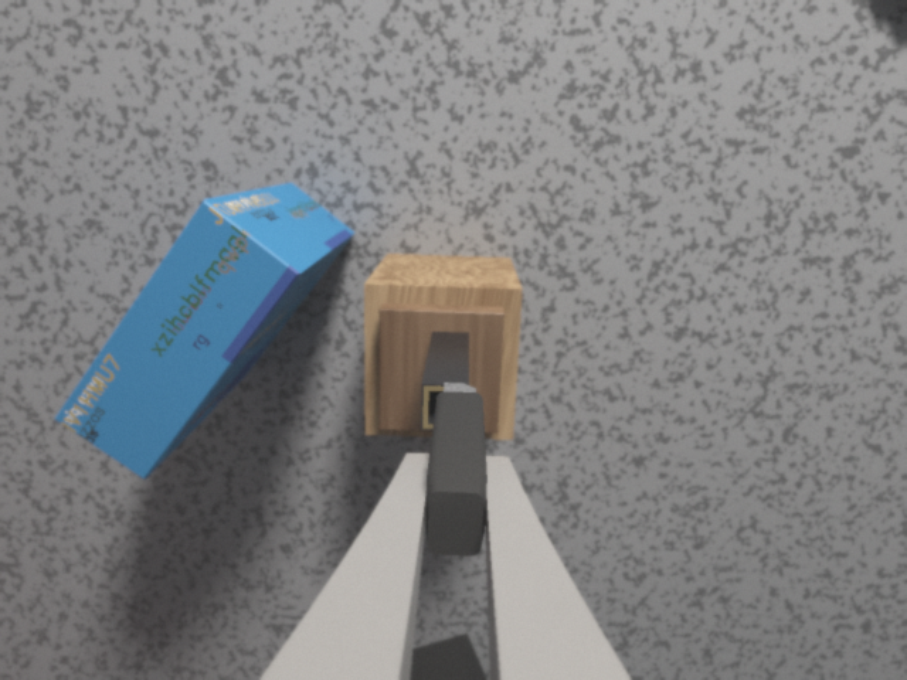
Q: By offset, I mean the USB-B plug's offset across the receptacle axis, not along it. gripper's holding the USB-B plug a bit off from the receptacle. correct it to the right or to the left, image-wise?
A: to the left
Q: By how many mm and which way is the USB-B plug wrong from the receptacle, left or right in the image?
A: 3.4 mm right
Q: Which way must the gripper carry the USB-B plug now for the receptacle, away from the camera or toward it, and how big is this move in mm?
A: Away from the camera, 3.0 mm.
